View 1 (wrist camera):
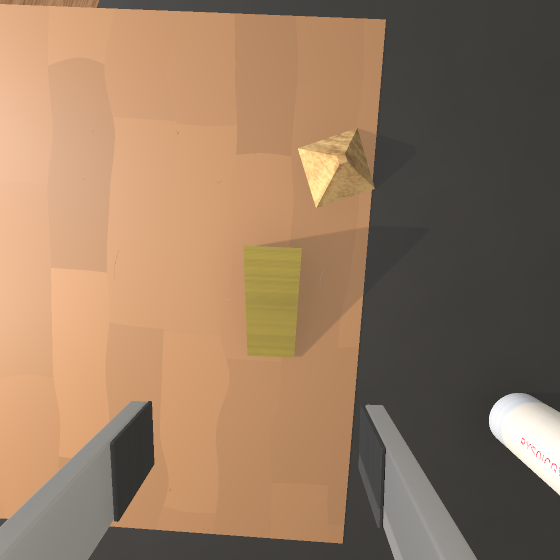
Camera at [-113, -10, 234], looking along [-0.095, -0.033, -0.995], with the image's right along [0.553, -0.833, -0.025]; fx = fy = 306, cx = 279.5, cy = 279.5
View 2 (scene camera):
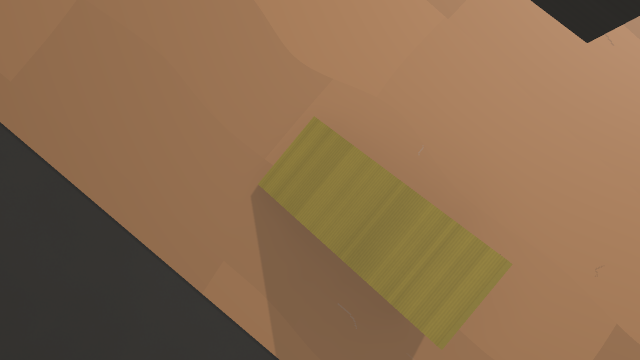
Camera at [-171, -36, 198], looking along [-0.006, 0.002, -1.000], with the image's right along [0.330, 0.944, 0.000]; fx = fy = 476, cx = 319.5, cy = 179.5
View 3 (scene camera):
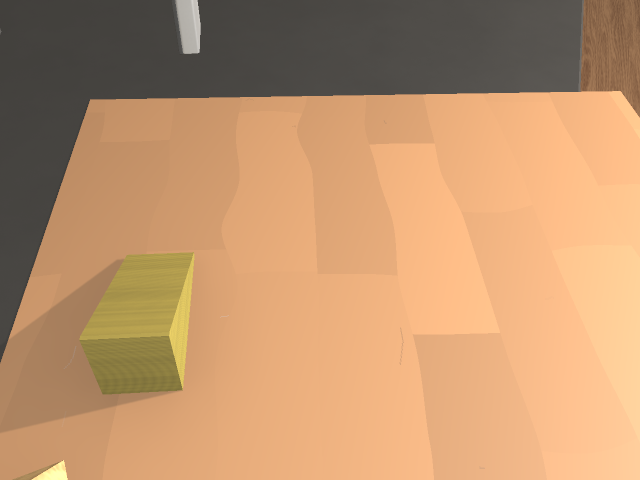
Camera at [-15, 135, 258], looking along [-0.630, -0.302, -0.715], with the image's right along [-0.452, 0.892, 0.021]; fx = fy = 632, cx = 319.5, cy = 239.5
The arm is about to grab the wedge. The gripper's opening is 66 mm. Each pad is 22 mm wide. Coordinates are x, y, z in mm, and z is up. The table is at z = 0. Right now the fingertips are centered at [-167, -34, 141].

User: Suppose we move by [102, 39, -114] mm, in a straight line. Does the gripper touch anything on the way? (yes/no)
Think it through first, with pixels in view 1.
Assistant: Path of the gripper's tip: [255, 434] to [309, 177]
Height above the table: 141 mm to 27 mm
Nothing is in the way.
Answer: no
